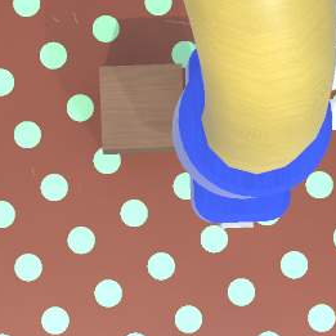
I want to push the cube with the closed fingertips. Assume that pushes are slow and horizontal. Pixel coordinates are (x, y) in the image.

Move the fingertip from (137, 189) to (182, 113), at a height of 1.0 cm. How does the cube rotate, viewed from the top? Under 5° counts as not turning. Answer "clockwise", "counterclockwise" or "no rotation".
counterclockwise

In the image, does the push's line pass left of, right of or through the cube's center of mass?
Right of it

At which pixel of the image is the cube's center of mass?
(141, 110)

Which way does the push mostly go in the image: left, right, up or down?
up
